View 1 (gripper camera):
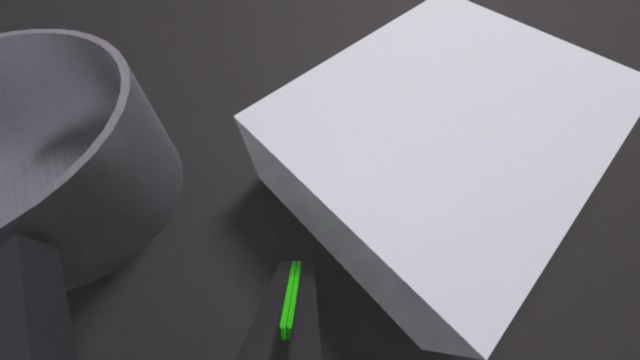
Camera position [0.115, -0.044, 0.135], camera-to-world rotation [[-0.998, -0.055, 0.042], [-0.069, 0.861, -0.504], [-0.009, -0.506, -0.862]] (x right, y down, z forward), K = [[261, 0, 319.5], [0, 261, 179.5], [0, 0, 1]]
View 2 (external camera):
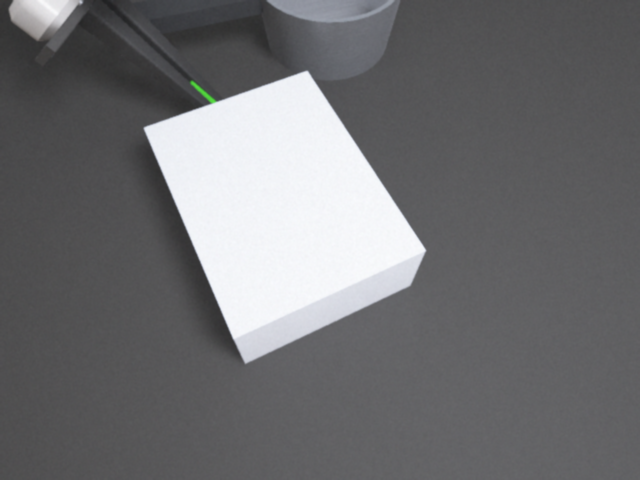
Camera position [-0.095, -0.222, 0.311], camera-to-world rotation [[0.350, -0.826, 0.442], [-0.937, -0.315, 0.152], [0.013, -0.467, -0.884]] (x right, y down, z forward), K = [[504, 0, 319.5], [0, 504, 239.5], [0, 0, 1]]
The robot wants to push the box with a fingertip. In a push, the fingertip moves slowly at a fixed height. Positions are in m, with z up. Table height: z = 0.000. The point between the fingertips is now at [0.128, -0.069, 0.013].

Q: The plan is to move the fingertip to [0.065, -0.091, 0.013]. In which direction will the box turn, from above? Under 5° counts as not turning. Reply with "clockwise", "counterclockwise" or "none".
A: counterclockwise
